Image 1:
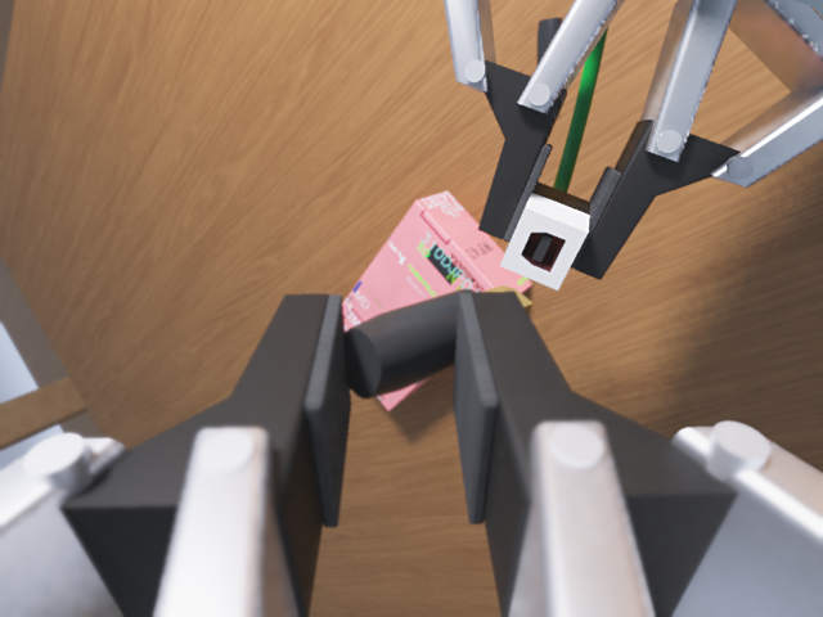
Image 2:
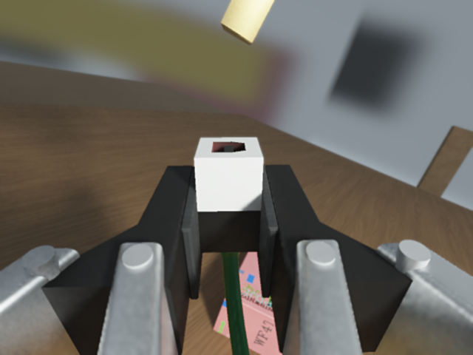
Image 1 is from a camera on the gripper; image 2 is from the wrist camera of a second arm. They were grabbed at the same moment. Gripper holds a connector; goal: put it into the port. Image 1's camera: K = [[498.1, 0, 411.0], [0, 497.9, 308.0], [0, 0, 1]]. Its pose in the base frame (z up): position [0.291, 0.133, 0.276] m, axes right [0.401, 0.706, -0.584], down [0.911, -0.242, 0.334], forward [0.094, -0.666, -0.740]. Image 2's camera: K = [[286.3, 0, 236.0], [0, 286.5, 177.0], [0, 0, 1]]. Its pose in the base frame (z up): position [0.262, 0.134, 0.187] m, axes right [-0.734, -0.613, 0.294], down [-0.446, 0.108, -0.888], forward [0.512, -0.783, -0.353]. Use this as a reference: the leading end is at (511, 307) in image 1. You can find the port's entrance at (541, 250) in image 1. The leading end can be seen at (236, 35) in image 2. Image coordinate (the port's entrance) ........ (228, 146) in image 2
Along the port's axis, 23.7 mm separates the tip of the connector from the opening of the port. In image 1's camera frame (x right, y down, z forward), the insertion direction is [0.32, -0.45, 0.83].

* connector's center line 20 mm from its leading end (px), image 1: (438, 334)
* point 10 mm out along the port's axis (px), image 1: (536, 266)
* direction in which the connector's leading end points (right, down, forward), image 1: [0.73, -0.23, 0.64]
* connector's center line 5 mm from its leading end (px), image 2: (247, 12)
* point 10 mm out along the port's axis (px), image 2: (228, 103)
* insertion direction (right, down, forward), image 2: [0.00, 0.91, 0.41]
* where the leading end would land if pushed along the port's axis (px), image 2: (236, 141)
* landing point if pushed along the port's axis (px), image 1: (527, 262)

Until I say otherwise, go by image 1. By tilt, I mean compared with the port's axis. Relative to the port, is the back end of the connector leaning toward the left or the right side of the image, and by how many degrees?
Toward the left side, 29.2 degrees

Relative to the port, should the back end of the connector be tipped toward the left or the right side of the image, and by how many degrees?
Toward the right side, 29.2 degrees

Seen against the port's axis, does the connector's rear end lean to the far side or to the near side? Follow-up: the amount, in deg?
1.0 degrees to the near side

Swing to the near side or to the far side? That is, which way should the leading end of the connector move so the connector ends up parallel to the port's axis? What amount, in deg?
1.0 degrees to the near side

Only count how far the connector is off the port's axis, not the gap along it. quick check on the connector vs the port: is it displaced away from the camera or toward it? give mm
away from the camera, 4 mm

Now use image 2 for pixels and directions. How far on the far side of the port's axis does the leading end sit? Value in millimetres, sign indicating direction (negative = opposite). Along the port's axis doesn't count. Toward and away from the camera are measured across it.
4

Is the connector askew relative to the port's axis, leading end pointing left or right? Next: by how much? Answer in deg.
29.0 degrees left

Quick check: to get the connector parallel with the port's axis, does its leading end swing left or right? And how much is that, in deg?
29.0 degrees right
